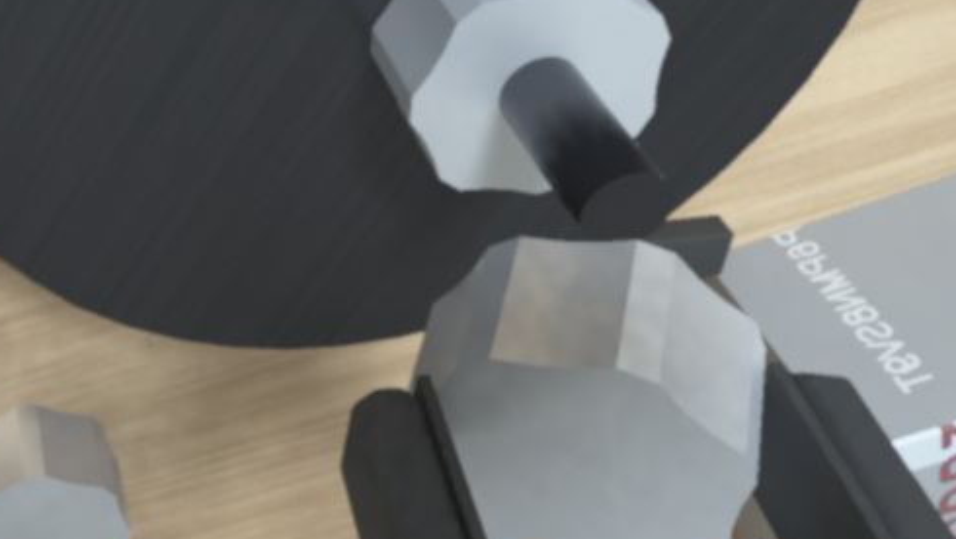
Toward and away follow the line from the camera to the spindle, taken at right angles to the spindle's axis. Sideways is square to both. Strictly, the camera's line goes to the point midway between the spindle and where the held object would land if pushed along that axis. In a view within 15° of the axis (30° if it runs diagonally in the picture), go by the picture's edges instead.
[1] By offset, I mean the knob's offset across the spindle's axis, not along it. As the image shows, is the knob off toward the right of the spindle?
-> No

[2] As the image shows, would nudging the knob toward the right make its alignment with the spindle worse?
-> No

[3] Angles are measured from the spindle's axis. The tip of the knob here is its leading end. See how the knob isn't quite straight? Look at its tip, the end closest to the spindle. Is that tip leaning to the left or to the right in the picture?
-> Right

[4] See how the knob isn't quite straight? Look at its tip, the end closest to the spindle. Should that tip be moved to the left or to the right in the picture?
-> Left

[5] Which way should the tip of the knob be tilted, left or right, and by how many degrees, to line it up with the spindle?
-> Left, 27 degrees

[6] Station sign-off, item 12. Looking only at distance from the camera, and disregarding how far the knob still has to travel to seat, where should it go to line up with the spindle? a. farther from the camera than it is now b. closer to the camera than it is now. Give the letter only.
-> b

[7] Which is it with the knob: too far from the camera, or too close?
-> Too far from the camera, 0.7 mm.
